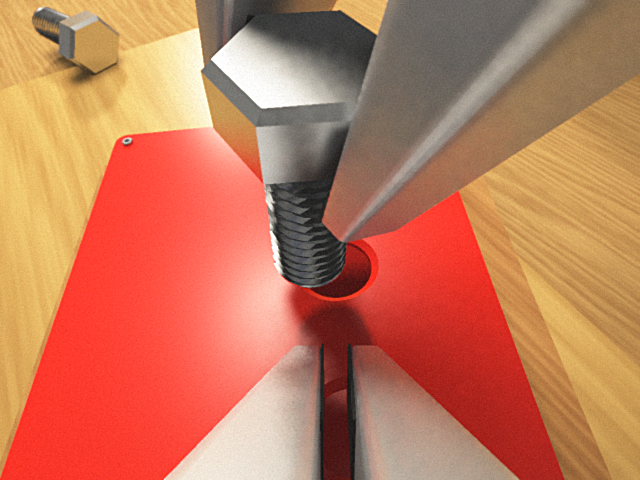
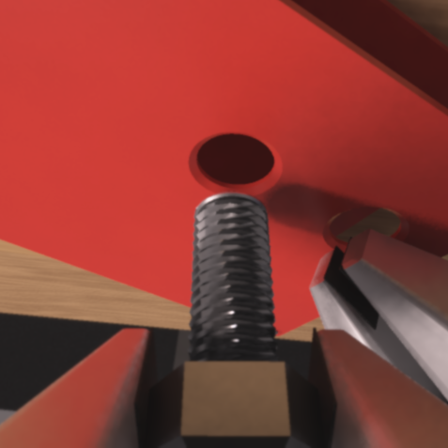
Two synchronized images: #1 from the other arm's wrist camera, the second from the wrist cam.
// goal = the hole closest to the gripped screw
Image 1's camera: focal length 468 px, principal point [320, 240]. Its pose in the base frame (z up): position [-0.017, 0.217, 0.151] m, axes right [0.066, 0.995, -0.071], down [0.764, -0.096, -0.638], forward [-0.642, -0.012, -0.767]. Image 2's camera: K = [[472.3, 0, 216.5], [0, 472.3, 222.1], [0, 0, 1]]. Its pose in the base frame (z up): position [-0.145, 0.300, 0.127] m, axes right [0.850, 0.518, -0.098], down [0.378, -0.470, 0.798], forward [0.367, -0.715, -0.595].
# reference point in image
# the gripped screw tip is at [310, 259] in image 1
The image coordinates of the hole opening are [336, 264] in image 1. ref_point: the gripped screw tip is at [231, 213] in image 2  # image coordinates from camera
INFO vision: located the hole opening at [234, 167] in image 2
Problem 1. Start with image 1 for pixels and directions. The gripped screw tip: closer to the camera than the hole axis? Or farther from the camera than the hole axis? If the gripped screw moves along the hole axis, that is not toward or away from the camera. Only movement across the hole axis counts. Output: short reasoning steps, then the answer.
Image 1: tip at [310, 259], hole at [336, 264]
Image 2: tip at [231, 213], hole at [234, 167]
Let g be the gap along the axis, d the offset away from image 1's camera, and s the offset to the right in image 1
s ≈ -7.1 mm
In image 1 it looks 2.1 mm out along the axis: 0.6 g + 0.8 d + 0.03 s = 2.1
In image 2 it looks 12.5 mm out along the axis: 0.73 g - 0.32 d - 0.61 s = 12.5
Solving: g = 9.4 mm, d = -4.1 mm
Answer: closer
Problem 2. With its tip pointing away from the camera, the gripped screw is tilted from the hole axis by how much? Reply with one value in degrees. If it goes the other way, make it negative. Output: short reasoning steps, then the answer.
If it were straight, the gripped screw would be seen about 38° from end-on
It's seen about 34° from end-on
Its tail end leans 38 - 34 = 4° closer to the camera, so its tip points farther from the camera
Answer: 4
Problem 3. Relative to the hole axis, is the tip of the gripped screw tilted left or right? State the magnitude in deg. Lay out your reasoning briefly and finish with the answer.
Tip at [310, 259]
50 mm back along its center line: [306, 111]
If it were straight, that would be at [288, 102]
The difference has a component of 17.9 px right
At about 5.22 px/mm, that's 17.9 / 5.22 = 3.4 mm
Its tail end leans asin(3.4 / 50) = 4° that way, so its tip points left
Answer: 4 deg left
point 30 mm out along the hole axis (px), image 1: [330, 192]
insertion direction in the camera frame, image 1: [0.07, 0.64, 0.77]
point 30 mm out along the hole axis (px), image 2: [225, 262]
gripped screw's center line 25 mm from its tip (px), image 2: [232, 295]
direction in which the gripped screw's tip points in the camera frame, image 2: [0.01, -0.79, 0.62]
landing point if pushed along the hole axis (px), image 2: [233, 187]
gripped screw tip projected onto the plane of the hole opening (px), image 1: [313, 278]
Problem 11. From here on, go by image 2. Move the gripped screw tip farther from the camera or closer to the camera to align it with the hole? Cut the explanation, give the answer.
closer
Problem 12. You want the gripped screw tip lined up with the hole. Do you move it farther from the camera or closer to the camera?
closer
